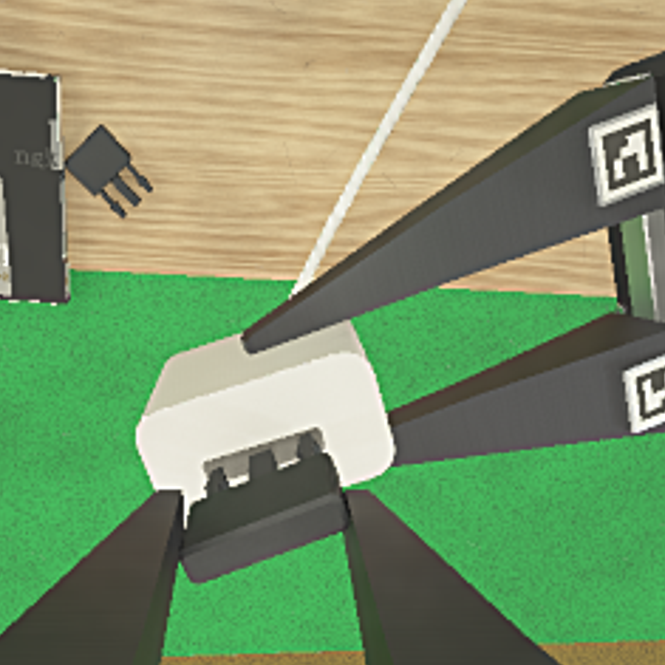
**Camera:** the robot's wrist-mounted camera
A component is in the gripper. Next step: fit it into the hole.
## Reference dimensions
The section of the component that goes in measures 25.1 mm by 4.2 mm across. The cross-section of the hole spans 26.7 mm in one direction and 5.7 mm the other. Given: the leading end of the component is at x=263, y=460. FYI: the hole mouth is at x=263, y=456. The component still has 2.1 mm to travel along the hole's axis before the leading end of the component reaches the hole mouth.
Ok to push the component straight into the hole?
Not yet. Twist the component 4° clockwise, as seen from its back end. Then slide it straight in.

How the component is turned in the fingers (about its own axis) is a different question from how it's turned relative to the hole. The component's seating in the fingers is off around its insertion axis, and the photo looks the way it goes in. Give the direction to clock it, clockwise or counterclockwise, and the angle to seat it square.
clockwise, 23°

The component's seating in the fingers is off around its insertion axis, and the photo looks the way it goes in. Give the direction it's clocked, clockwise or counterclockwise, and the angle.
counterclockwise, 23°

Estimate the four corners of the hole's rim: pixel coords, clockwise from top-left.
x=200, y=462, x=319, y=425, x=327, y=450, x=209, y=486

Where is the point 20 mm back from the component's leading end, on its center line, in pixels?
x=263, y=496

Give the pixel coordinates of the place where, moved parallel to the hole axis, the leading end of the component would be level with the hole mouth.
x=263, y=456

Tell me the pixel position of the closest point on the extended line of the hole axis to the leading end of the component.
x=263, y=460
